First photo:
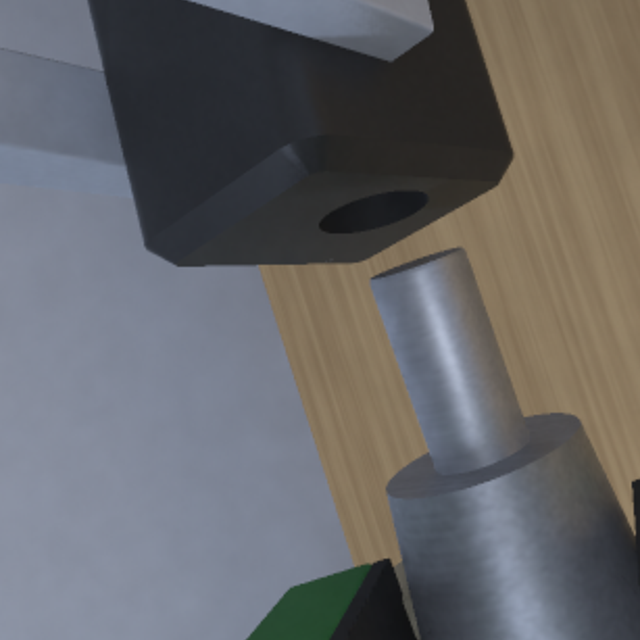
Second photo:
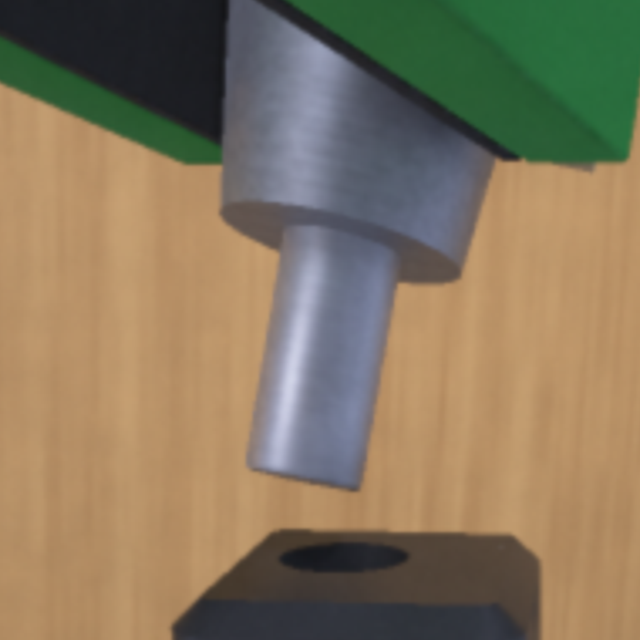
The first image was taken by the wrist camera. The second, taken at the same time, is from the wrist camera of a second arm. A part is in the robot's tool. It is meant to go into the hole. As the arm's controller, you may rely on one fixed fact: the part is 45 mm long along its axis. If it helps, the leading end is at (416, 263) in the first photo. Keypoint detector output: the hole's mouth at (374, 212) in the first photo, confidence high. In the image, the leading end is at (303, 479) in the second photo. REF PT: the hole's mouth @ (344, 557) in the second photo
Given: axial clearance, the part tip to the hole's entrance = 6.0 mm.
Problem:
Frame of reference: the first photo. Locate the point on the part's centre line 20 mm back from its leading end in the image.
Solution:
(490, 473)
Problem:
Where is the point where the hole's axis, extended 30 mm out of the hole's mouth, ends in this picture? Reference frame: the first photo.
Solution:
(467, 541)
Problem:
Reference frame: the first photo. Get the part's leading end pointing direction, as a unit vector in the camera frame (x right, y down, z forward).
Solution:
[-0.32, -0.94, -0.10]
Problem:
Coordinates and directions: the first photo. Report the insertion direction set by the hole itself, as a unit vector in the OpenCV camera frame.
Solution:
[-0.29, -0.93, 0.22]
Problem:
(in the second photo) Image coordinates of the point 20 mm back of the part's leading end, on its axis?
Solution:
(347, 220)
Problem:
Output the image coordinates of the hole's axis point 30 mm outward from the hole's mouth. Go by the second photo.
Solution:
(322, 142)
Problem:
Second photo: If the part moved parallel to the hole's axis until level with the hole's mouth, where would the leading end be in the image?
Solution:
(308, 555)
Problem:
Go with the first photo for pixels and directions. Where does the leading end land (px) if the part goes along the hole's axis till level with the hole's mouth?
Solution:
(398, 200)
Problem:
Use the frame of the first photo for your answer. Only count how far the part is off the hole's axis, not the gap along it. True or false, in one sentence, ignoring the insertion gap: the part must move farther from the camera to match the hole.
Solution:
True, it must move farther from the camera.
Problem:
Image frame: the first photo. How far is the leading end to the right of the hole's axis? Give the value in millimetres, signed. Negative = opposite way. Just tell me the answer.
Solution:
+2
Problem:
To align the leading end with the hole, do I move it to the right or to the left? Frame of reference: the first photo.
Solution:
Left
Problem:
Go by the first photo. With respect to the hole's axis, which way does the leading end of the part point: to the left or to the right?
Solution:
Left
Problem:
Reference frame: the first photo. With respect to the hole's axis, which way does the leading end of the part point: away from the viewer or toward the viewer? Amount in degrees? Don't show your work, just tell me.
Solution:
18° toward
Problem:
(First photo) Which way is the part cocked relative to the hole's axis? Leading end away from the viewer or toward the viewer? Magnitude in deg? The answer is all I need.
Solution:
18° toward
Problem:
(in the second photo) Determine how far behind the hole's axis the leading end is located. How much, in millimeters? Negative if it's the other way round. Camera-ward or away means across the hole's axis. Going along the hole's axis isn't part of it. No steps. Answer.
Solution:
+1
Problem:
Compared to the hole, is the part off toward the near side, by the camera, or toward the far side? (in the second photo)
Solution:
Toward the far side, 1 mm.
